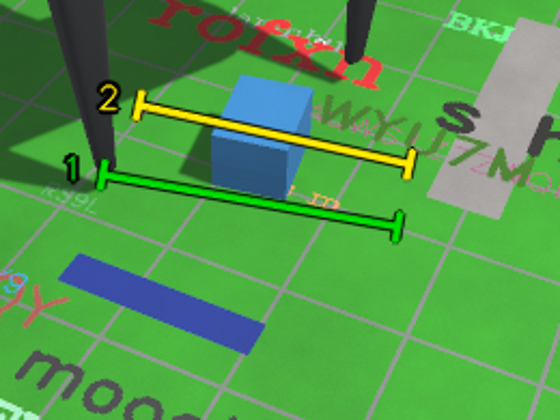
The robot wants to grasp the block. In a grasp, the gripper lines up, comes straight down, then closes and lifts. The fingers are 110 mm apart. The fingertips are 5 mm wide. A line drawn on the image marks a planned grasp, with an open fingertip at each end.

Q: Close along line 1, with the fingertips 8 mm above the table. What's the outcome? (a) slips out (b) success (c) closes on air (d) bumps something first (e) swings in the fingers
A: c
